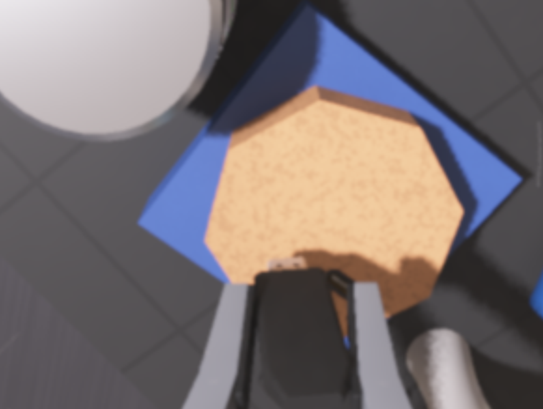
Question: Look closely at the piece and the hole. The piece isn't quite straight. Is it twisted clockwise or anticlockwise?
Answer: anticlockwise

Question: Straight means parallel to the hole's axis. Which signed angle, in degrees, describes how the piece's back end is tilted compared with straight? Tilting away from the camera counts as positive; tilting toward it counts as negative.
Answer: +4°

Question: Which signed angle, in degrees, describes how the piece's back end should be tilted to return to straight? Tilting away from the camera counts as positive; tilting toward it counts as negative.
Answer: -4°

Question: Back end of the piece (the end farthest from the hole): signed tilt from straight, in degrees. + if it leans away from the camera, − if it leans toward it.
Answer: 4°

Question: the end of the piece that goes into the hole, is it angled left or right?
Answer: left

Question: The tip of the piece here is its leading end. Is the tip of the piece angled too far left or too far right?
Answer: Too far left

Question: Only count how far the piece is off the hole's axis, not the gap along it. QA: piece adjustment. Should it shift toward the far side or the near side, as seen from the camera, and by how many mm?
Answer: Far side, 12.9 mm

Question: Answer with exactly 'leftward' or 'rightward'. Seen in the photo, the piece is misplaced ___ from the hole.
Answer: leftward
